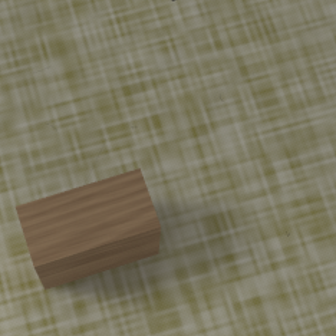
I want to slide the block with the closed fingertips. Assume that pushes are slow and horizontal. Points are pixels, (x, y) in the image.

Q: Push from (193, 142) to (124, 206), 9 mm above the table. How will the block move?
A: It slides along with almost no turn.
